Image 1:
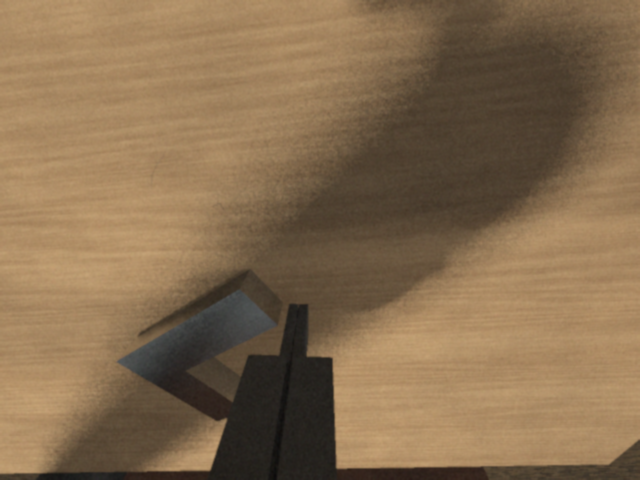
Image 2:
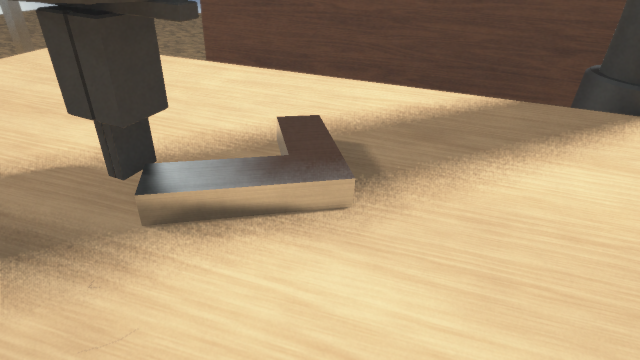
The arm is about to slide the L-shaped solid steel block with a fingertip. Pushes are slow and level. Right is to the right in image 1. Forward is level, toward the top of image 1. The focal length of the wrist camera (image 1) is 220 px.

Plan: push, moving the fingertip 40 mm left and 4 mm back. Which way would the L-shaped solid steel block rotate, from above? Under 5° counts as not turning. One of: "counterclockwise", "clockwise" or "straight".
counterclockwise

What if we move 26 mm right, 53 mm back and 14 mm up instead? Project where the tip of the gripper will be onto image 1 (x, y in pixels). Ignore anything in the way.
(345, 403)
